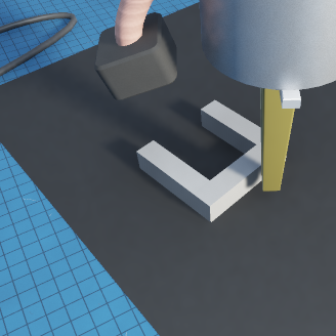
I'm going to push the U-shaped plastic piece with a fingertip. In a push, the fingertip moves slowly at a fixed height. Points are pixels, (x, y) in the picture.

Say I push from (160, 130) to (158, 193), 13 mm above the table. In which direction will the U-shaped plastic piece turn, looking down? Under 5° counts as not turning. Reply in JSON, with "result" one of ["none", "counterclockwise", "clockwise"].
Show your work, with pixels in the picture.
In the picture, it goes mostly down.
The center of mass is at (220, 160). Projected to the push's height, it's at (219, 156).
The push's line passes left of the center of mass.
Pushing down, left of the center of mass, turns it counterclockwise.
Answer: {"result": "counterclockwise"}
